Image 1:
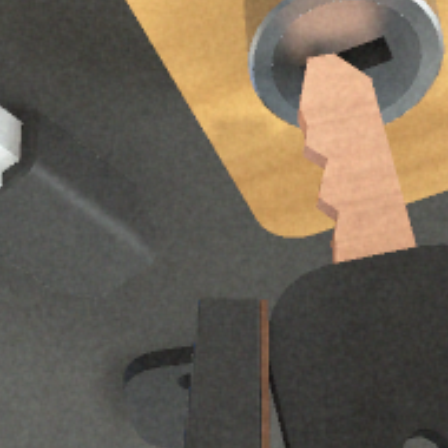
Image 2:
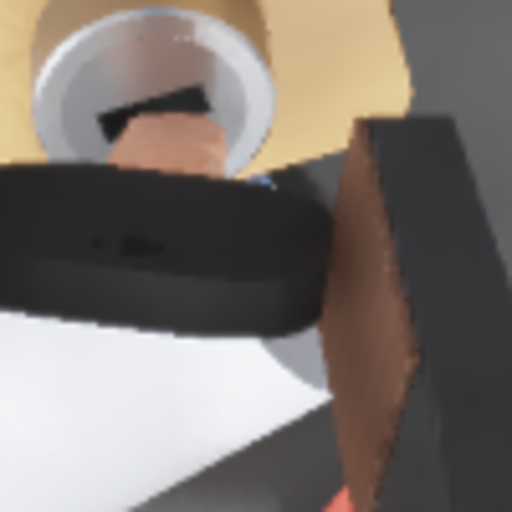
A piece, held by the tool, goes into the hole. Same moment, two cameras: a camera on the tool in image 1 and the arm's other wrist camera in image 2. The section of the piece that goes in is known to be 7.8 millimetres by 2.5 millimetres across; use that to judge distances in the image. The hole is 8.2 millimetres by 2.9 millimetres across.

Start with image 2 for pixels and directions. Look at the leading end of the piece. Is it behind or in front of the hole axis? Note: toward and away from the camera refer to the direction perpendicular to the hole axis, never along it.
behind
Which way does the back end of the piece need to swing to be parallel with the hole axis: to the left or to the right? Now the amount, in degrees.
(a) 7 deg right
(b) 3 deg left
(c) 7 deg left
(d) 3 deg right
a
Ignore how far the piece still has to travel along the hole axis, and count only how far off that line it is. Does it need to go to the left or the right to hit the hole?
left
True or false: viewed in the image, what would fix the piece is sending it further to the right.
False
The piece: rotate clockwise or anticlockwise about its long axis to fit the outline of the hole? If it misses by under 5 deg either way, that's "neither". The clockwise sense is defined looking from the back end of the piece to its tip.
anticlockwise
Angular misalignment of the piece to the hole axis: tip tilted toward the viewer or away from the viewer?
away
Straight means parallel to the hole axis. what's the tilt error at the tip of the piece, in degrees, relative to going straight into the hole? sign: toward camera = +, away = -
-25°
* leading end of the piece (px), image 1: [319, 62]
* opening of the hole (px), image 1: [346, 62]
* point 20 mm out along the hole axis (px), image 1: [368, 219]
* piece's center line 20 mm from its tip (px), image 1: [373, 267]
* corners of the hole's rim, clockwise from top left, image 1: [299, 66], [384, 35], [393, 58], [310, 89]
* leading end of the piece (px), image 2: [188, 130]
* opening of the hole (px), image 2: [153, 113]
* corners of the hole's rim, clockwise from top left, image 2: [94, 114], [201, 82], [212, 111], [107, 143]
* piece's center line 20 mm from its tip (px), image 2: [158, 198]
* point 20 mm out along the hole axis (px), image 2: [166, 293]
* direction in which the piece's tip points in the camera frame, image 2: [0.23, -0.31, 0.92]
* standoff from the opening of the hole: 1 mm
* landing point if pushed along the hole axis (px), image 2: [187, 123]
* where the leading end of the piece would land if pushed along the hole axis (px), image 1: [318, 56]
